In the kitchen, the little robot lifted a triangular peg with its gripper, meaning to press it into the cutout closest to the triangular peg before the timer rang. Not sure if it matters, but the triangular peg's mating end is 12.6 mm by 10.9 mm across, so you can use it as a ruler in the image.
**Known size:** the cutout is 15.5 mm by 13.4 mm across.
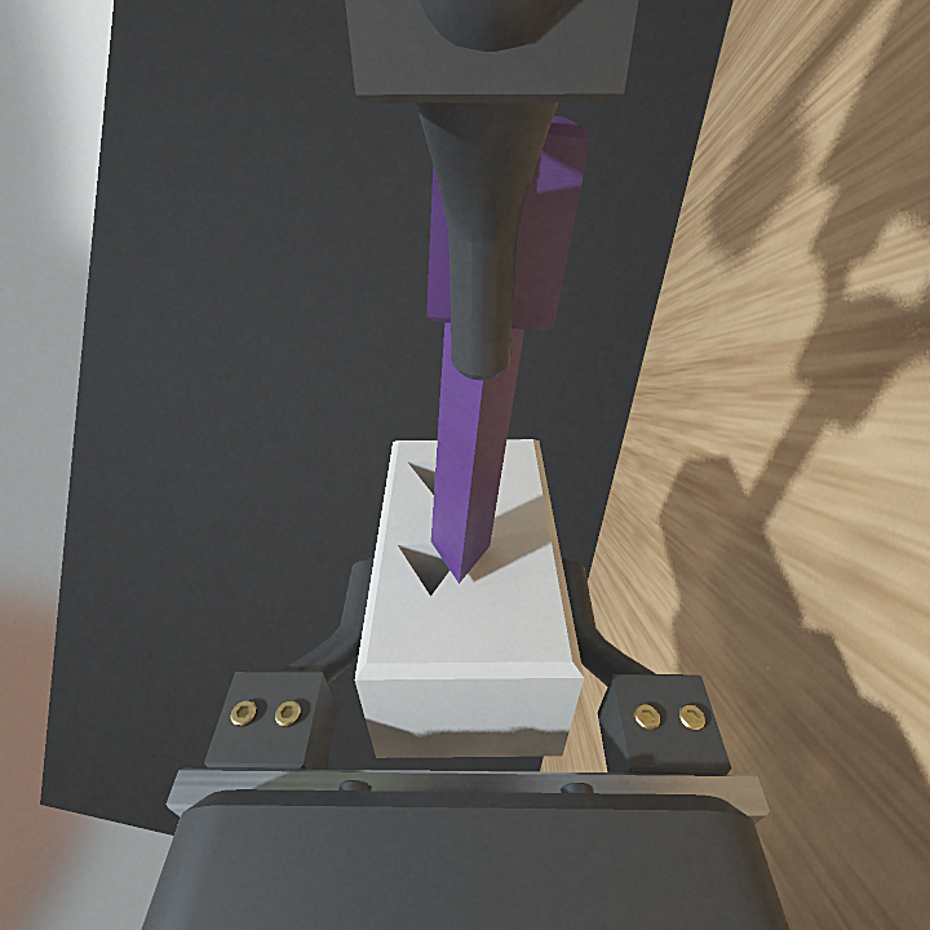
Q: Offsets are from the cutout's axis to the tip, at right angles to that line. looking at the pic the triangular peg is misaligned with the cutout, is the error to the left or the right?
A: to the right

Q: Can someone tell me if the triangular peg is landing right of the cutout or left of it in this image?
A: It's landing right of it.

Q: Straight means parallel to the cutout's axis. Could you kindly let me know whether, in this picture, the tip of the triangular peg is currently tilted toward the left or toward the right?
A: The tip is tilted toward the left.

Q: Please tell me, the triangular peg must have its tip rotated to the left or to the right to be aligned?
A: To the right.

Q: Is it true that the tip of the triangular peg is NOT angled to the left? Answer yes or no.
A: no

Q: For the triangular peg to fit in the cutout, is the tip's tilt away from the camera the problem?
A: No

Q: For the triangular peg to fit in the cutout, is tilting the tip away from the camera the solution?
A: Yes
